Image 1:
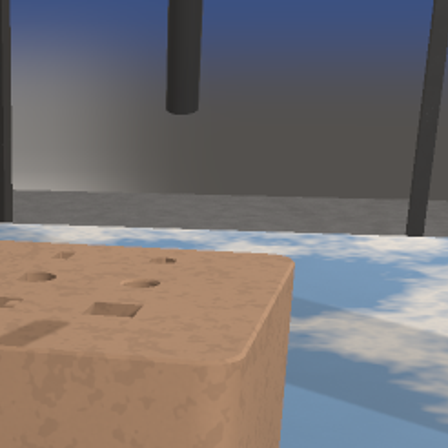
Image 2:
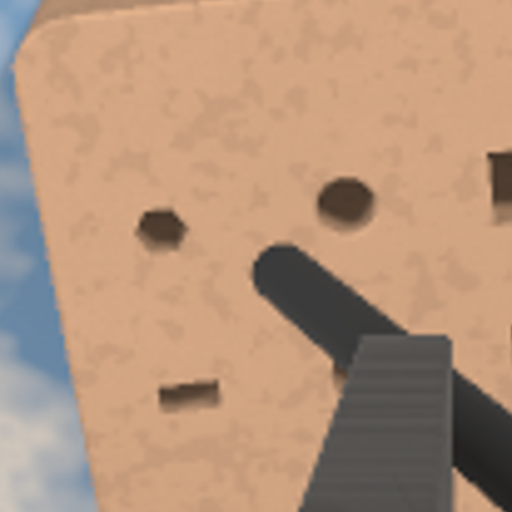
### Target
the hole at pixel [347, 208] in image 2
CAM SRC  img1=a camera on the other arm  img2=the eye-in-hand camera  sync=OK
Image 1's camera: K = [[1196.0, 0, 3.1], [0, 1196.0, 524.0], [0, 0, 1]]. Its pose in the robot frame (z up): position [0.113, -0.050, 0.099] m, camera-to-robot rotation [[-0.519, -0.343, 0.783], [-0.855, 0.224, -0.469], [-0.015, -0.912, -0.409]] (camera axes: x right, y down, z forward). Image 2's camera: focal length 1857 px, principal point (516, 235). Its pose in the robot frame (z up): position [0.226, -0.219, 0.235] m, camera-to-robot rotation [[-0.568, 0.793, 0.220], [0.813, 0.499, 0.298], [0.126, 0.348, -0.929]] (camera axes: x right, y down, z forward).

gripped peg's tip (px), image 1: (182, 108)
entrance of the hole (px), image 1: (140, 283)
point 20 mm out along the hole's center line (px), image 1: (143, 163)
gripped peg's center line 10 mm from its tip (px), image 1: (184, 47)
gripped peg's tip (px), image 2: (281, 272)
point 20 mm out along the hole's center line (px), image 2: (356, 278)
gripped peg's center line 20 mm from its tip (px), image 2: (360, 338)
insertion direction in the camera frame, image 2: [-0.13, -0.35, 0.93]
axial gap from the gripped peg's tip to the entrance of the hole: 0.0282 m
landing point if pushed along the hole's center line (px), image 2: (278, 172)
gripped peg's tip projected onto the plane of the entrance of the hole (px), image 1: (174, 276)

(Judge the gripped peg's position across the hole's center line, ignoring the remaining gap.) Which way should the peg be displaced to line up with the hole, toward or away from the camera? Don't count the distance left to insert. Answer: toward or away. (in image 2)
away

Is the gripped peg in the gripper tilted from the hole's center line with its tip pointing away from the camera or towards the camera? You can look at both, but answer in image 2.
away

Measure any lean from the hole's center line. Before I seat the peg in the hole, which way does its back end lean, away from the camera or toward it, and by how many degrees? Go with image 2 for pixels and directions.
Toward the camera, by 4 degrees.

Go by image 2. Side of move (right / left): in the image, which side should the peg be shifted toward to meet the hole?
Right

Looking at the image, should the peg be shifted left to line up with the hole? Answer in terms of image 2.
No

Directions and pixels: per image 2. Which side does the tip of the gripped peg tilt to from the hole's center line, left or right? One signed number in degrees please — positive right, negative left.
-18

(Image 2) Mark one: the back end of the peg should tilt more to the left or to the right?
left
